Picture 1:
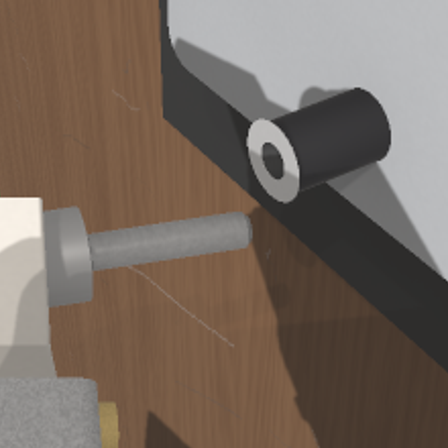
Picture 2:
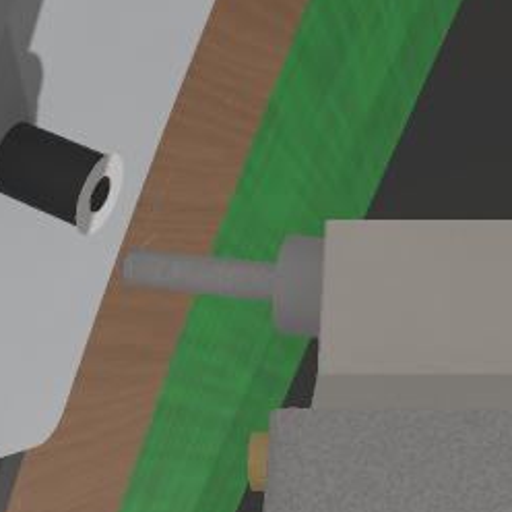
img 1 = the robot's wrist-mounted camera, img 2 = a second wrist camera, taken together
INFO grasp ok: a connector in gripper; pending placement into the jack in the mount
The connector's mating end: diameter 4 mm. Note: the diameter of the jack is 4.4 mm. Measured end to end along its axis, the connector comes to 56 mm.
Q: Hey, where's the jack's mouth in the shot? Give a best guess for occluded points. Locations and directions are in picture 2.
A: (99, 194)
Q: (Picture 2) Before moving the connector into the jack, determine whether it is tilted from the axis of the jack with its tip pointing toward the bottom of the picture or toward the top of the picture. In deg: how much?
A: down, 16°
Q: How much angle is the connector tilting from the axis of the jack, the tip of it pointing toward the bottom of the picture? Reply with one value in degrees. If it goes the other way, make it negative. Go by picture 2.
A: +16
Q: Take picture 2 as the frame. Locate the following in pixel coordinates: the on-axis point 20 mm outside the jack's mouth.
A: (257, 261)
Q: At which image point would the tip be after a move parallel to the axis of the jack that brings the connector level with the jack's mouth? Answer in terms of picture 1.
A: (303, 206)
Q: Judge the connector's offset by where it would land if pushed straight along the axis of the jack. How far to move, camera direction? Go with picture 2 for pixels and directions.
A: 1.8 mm away from the camera.
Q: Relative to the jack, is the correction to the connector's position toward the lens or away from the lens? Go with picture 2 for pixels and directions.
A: Away from the lens
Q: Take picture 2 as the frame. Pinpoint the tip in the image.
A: (124, 265)
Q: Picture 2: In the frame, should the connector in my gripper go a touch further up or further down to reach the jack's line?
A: up
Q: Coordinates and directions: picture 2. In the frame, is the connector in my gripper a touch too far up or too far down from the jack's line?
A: down
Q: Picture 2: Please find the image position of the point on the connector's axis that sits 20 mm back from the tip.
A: (303, 285)
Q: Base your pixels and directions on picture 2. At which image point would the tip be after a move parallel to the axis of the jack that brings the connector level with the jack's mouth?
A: (72, 242)
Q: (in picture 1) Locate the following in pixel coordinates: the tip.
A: (248, 228)
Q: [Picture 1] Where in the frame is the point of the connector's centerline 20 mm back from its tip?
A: (64, 256)
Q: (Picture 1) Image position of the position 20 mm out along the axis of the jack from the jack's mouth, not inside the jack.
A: (113, 223)
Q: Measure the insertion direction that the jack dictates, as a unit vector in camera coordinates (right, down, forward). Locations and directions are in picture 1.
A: [0.92, -0.36, 0.18]
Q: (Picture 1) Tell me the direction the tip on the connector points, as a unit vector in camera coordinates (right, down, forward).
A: [0.99, -0.15, 0.01]
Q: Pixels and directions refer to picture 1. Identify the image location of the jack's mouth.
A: (273, 160)
